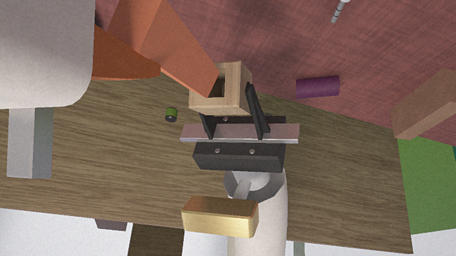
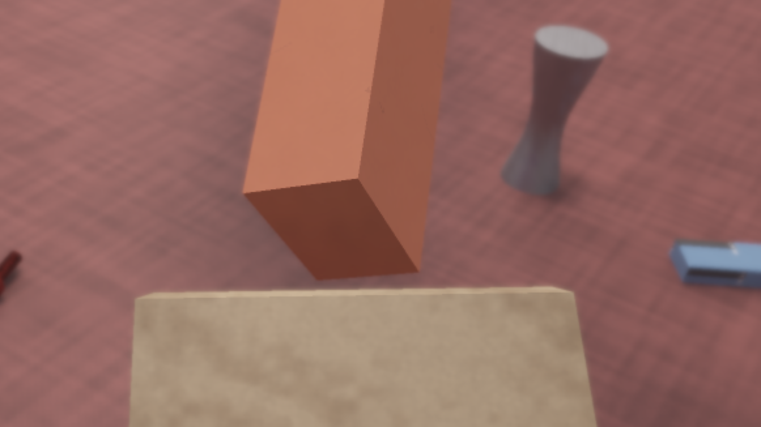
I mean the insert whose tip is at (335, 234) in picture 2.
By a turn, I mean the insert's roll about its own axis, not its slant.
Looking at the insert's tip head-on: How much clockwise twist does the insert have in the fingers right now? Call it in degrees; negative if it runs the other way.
-25.5

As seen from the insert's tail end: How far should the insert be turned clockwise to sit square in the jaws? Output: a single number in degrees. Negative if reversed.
-25.5
